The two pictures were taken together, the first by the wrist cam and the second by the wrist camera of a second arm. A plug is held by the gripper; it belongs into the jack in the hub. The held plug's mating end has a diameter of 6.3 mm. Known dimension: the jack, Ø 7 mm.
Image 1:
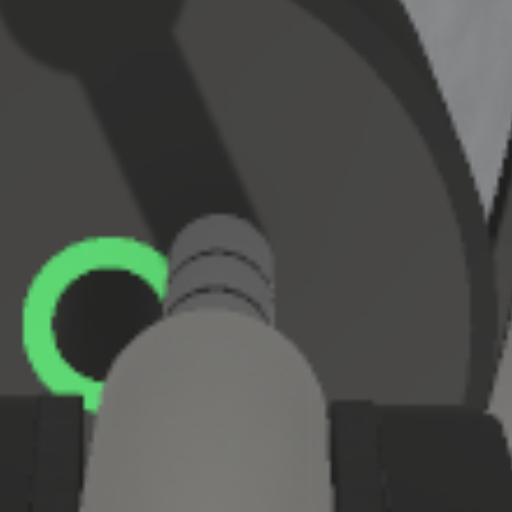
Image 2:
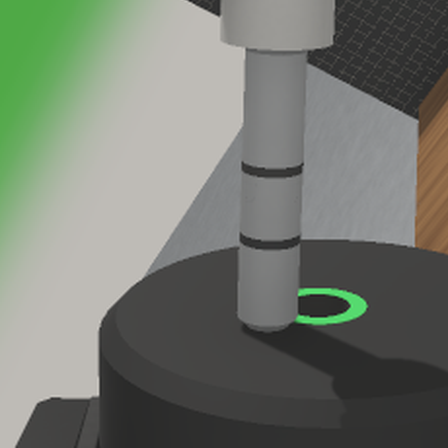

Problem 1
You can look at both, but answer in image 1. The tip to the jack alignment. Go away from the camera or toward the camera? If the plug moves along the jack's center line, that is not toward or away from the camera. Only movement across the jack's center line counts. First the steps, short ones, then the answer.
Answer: Image 1: tip at [220, 262], jack at [109, 324]
Image 2: tip at [267, 323], jack at [318, 305]
Let g be the gap along the axis, d the offset away from image 1's camera, and s the offset to the right in image 1
s ≈ 6.7 mm
In image 1 it looks -4.1 mm out along the axis: 0.3 g + 0.95 d - 0.06 s = -4.1
In image 2 it looks -1.8 mm out along the axis: 0.93 g + 0.34 d - 0.1 s = -1.8
Solving: g = 0.2 mm, d = -4.0 mm
Answer: away

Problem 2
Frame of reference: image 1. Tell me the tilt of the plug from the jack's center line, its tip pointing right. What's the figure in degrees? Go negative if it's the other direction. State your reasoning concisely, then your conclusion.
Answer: Tip at [220, 262]
30 mm back along its center line: [211, 425]
If it were straight, that would be at [228, 436]
The difference has a component of 17.0 px left
At about 19.92 px/mm, that's 17.0 / 19.92 = 0.9 mm
Its tail end leans asin(0.9 / 30) = 2° that way, so its tip points right
Answer: +2

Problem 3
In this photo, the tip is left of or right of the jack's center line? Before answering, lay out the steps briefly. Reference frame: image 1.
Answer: Tip at [220, 262], jack at [109, 324]
Gap along the axis ≈ 0.2 mm
Pushed straight in, it lands at [220, 261]
Its miss has a component of 109.9 px right
Scale that way ≈ 16.44 px/mm
Offset = 109.9 / 16.44 = 6.7 mm
Answer: right

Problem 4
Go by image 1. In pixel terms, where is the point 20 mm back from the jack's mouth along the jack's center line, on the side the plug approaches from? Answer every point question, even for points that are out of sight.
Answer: [99, 441]

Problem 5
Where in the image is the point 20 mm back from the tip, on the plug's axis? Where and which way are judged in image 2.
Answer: [273, 136]

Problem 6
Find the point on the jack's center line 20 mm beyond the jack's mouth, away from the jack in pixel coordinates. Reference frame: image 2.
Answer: [319, 126]

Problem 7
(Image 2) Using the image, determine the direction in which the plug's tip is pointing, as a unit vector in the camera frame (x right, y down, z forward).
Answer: [-0.04, 0.99, 0.11]

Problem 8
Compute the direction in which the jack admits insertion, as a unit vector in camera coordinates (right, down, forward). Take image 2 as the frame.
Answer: [0.00, 1.00, 0.10]

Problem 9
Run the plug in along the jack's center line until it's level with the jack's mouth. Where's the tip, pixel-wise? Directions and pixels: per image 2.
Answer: [267, 325]
